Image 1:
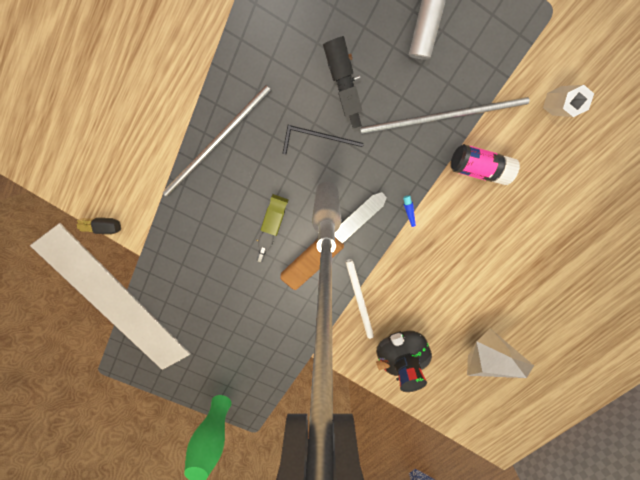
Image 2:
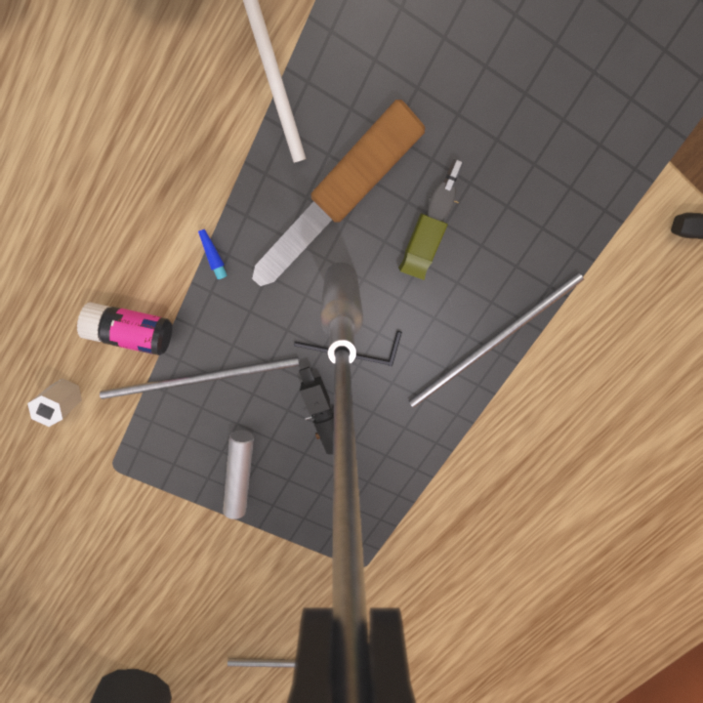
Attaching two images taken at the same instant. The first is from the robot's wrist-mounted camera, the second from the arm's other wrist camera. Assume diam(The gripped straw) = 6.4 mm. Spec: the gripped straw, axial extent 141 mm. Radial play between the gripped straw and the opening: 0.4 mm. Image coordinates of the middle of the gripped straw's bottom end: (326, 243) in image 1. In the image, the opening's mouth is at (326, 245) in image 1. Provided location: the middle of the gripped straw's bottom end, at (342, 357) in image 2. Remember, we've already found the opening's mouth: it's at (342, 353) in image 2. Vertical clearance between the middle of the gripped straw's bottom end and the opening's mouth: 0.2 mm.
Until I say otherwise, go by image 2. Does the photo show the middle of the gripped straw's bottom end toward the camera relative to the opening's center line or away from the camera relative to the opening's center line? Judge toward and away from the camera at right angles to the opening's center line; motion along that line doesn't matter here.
away
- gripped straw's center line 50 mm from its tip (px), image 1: (325, 286)
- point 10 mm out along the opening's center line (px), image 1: (326, 253)
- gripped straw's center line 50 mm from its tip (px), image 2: (343, 420)
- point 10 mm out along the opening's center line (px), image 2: (342, 363)
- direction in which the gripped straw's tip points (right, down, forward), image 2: [-0.03, -0.39, 0.92]
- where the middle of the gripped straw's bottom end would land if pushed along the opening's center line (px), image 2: (342, 357)
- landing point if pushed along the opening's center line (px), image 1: (326, 243)
